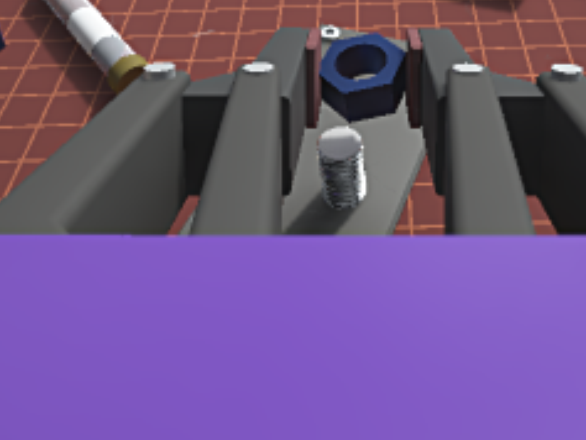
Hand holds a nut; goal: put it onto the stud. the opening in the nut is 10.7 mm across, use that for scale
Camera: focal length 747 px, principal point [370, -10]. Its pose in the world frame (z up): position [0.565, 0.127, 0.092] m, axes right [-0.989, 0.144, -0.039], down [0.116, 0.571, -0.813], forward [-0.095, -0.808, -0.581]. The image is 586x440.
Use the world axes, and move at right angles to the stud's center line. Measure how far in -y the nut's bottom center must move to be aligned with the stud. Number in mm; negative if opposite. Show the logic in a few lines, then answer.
Move right ≈ -6.3 mm, along [-1.00, 0.07, 0.00]
Move away from the camera ≈ -2.7 mm, along [-0.07, -1.00, 0.00]
y: -6.3 × 0.07 + -2.7 × -1.0 = 2.3 mm
So: -2.3
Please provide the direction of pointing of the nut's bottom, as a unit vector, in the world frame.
[-0.09, 0.01, -1.00]
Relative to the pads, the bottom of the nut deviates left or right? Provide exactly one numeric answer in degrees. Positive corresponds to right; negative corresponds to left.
8
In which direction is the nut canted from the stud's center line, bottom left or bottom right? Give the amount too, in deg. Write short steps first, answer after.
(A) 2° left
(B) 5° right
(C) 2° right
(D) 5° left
Bottom at [366, 92]
10 mm back along its center line: [359, 55]
If it were straight, that would be at [364, 55]
The difference has a component of 4.5 px left
At about 5.05 px/mm, that's 4.5 / 5.05 = 0.9 mm
Its top leans asin(0.9 / 10) = 5° that way, so its bottom points right
So: B
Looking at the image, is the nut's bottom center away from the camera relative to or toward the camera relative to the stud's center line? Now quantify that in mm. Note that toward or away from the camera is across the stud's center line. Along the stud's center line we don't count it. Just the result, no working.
away, 2.7 mm
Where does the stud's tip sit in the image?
[339, 142]
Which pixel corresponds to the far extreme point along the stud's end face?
[338, 126]
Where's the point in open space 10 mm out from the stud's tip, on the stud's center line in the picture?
[336, 108]
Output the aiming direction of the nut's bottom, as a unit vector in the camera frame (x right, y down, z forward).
[0.13, 0.80, 0.58]
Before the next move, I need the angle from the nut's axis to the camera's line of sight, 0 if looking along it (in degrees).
47°
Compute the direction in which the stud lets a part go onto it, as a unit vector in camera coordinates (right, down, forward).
[0.04, 0.81, 0.58]
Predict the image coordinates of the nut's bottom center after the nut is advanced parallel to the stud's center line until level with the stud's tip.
[368, 130]
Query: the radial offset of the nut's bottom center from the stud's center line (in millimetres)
6.9 mm
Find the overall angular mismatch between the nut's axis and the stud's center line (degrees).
5°
